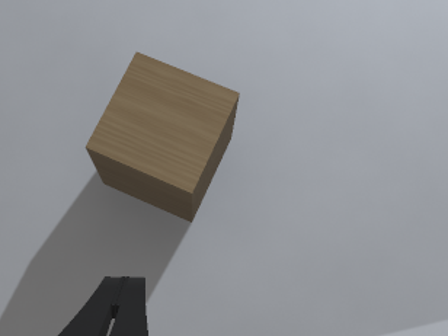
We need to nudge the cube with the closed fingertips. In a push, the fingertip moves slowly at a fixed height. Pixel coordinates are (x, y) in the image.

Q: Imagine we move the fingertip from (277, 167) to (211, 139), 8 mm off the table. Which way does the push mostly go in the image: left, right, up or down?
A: left

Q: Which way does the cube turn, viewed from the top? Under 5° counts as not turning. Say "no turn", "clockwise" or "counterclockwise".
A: counterclockwise
